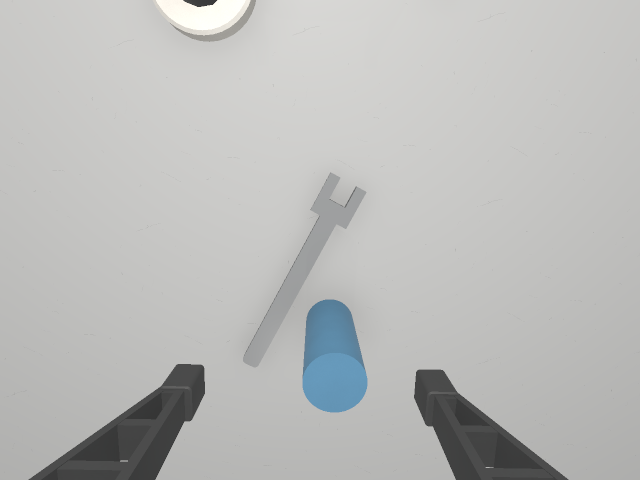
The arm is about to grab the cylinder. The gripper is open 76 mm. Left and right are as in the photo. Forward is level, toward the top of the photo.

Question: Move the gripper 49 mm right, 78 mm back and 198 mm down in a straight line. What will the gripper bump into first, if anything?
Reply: The cylinder
